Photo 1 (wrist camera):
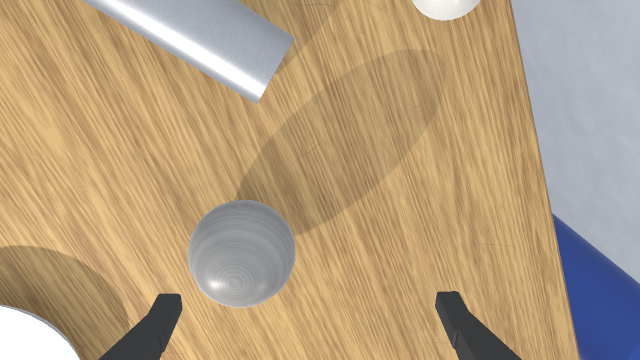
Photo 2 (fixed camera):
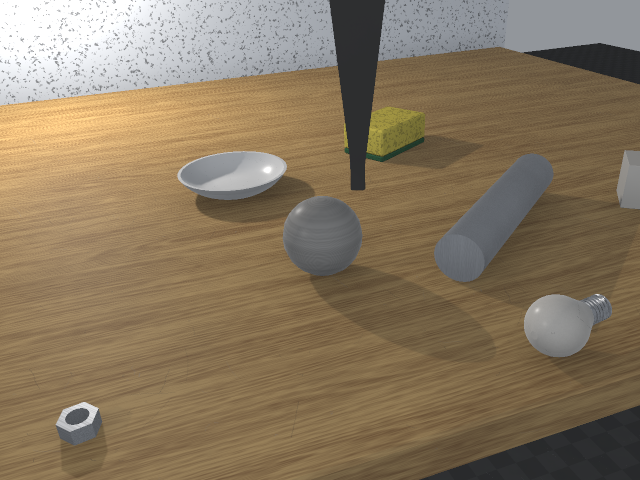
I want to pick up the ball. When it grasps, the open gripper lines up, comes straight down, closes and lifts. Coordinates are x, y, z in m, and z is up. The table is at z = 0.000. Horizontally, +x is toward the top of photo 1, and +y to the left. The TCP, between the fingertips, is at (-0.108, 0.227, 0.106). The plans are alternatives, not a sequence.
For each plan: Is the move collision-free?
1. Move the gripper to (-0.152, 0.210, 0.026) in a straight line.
No
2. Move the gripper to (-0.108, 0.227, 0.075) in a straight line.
Yes
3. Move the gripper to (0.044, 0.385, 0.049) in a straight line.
Yes
